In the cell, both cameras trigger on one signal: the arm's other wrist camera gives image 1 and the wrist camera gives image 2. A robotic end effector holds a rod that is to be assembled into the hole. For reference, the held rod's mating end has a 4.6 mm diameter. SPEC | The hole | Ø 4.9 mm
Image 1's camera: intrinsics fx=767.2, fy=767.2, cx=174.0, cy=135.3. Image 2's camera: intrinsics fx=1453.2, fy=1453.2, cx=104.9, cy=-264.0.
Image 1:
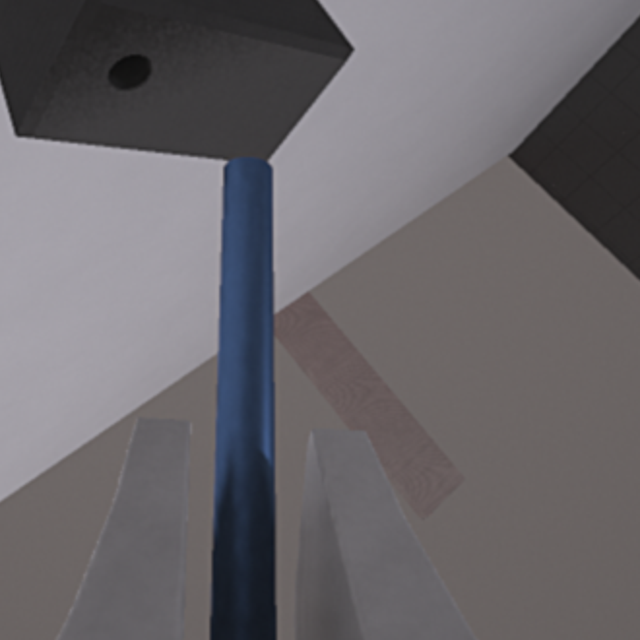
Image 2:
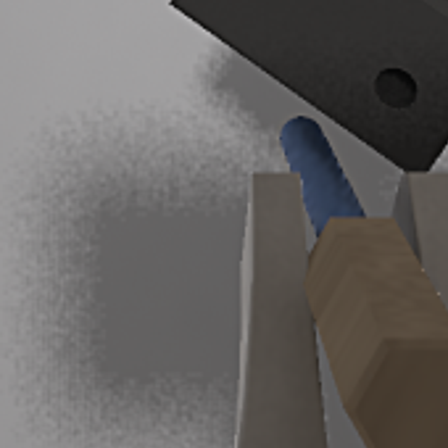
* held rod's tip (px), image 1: (247, 169)
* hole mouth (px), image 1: (130, 73)
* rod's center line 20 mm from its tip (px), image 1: (245, 389)
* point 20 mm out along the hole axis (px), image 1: (198, 222)
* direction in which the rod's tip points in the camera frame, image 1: [0.06, -0.86, 0.51]
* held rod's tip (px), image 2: (301, 138)
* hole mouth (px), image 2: (395, 89)
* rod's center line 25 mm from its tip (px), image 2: (334, 211)
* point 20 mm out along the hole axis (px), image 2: (352, 161)
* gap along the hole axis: 16.1 mm
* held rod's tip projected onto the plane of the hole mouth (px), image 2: (340, 82)
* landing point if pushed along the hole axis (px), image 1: (188, 57)

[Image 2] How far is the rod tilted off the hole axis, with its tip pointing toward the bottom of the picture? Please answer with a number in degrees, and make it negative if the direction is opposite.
10

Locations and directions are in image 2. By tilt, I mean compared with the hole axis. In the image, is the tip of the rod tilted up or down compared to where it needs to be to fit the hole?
down

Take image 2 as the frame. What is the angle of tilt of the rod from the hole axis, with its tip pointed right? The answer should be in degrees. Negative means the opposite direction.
-22

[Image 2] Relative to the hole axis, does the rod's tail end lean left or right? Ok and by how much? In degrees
22° right

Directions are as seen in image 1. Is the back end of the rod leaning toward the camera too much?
No
